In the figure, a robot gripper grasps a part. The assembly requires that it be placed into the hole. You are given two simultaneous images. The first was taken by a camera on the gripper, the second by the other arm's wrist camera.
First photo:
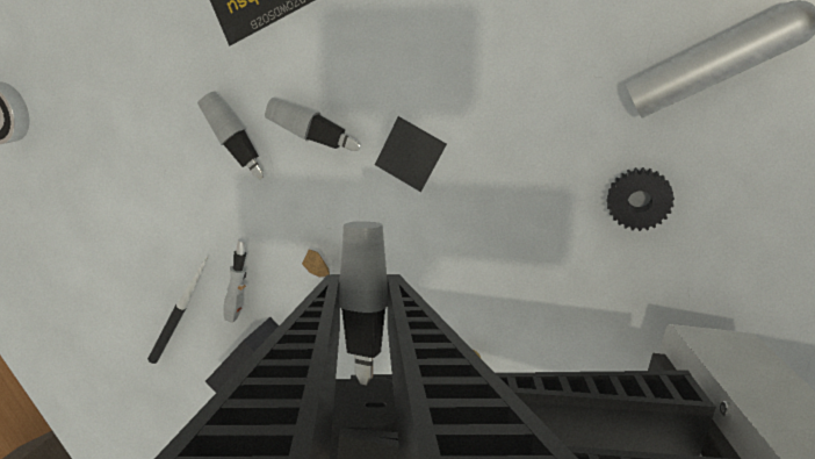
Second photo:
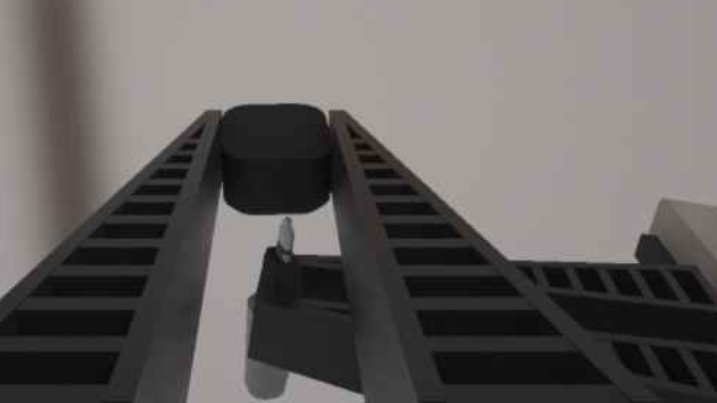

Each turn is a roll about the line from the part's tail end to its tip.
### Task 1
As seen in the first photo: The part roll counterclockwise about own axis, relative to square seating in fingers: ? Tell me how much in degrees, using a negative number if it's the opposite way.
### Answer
-27
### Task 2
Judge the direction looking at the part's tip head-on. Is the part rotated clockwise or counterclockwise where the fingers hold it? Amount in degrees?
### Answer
27° counterclockwise
